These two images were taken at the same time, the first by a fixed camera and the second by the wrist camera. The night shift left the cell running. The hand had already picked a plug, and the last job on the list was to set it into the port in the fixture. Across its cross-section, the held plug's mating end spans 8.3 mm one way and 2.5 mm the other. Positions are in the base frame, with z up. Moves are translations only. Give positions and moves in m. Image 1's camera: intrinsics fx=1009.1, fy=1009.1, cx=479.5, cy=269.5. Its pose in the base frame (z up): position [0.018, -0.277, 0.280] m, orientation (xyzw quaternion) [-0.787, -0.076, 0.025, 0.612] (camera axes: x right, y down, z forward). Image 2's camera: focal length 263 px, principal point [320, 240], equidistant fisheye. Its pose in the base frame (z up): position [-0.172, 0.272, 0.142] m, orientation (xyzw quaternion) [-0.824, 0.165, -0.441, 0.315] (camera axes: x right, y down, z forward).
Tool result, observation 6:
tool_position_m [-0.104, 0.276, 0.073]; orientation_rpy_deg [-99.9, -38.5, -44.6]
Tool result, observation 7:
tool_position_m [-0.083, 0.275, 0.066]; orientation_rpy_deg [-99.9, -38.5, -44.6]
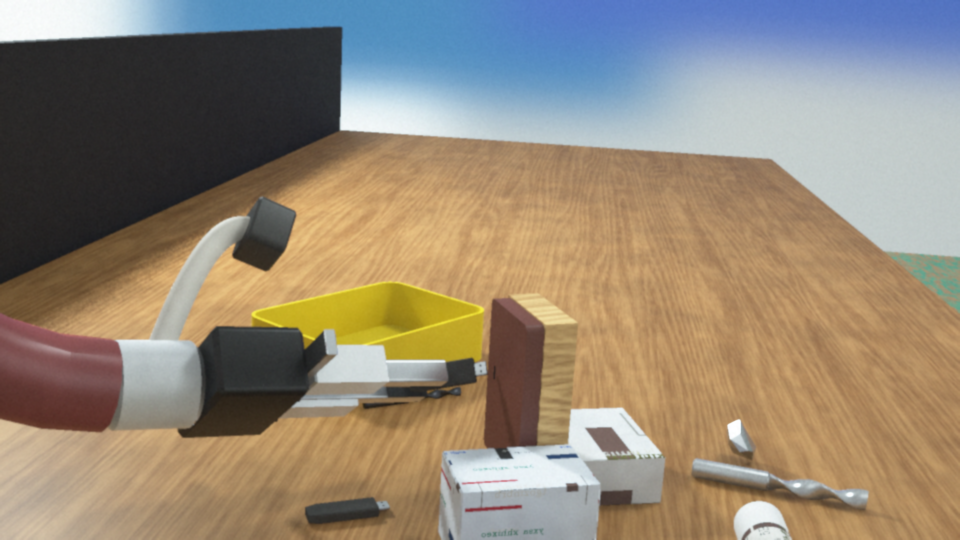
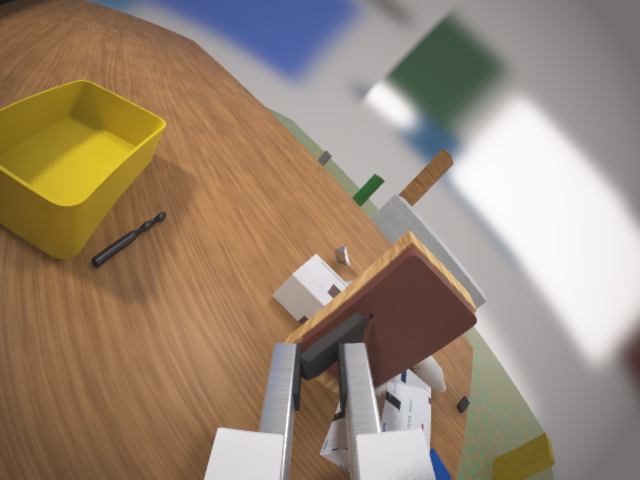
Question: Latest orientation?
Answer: [-99.9, -38.5, -44.6]

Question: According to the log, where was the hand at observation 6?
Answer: [-0.104, 0.276, 0.073]

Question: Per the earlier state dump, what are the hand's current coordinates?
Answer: [-0.083, 0.275, 0.066]

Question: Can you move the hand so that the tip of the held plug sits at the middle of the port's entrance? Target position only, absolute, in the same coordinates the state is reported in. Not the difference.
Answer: [-0.078, 0.276, 0.063]
